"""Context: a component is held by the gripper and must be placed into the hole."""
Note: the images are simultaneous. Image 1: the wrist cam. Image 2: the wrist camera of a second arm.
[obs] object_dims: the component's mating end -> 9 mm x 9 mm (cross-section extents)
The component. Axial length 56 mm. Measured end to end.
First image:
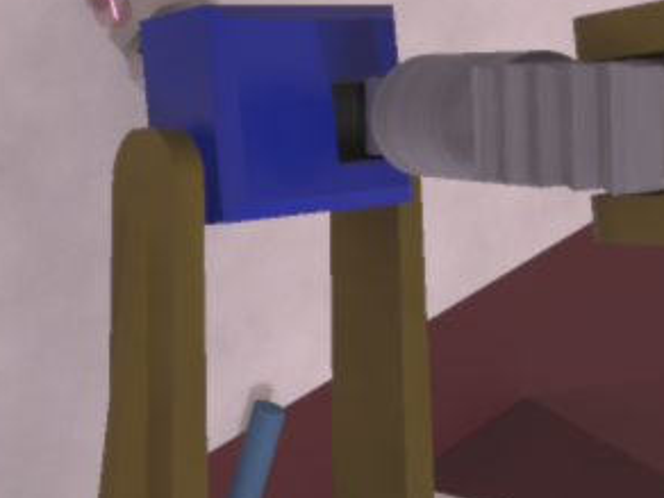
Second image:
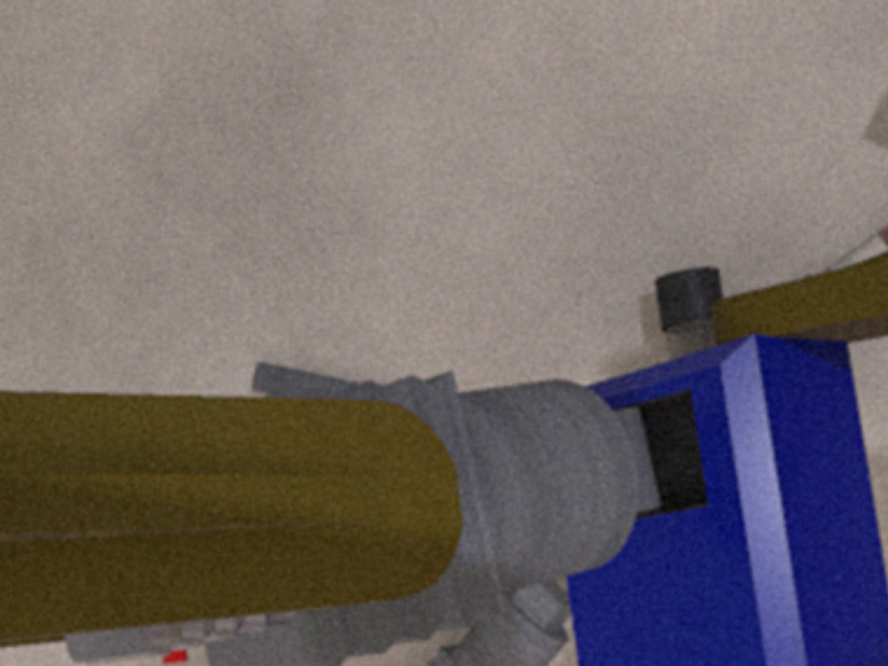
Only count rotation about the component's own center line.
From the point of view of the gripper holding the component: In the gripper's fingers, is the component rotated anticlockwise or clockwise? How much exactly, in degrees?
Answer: clockwise, 0.3 degrees
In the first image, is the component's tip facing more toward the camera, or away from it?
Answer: away
